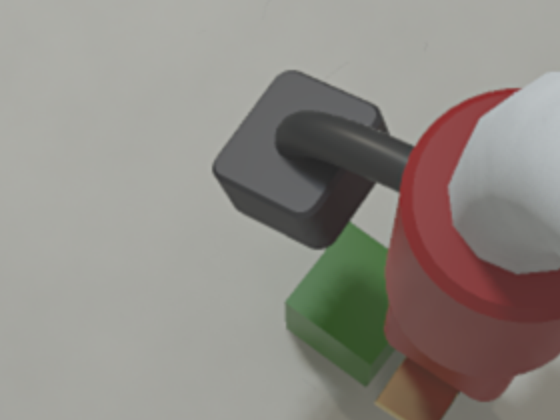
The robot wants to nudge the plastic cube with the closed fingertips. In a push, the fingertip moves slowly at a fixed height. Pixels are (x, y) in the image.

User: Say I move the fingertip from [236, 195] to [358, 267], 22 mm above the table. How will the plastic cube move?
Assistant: It slides, and turns clockwise by about 20° (seen from above).
